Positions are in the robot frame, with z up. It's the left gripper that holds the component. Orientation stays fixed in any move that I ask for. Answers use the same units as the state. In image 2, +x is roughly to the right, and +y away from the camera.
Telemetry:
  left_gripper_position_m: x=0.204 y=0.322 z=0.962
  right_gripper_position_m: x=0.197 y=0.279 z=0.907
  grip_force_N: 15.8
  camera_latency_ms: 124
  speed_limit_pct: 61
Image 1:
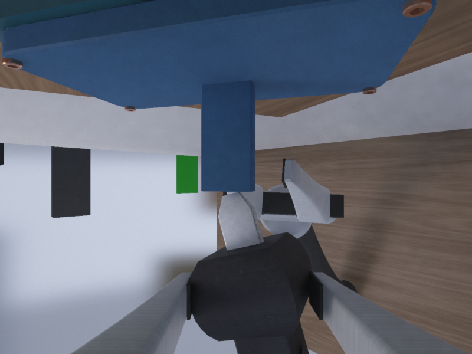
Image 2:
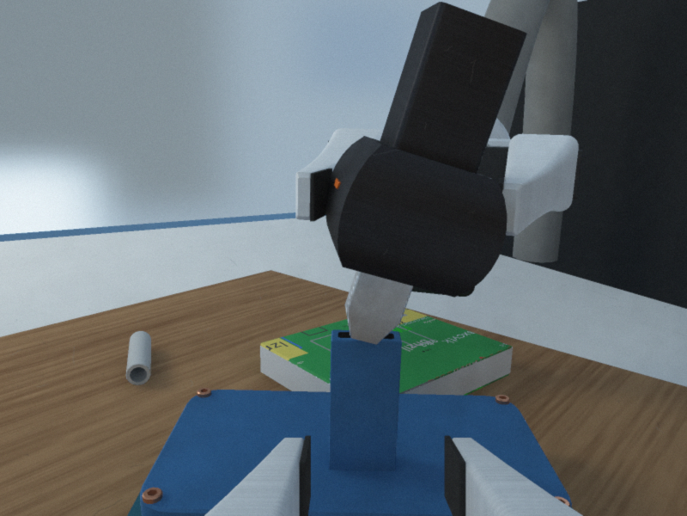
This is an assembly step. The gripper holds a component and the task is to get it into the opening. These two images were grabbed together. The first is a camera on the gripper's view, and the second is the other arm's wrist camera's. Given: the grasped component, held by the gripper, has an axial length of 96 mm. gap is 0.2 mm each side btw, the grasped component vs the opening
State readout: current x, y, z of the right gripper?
x=0.197 y=0.279 z=0.907
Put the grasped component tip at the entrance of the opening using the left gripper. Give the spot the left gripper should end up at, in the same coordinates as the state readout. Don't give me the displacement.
x=0.205 y=0.329 z=0.961
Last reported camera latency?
124 ms
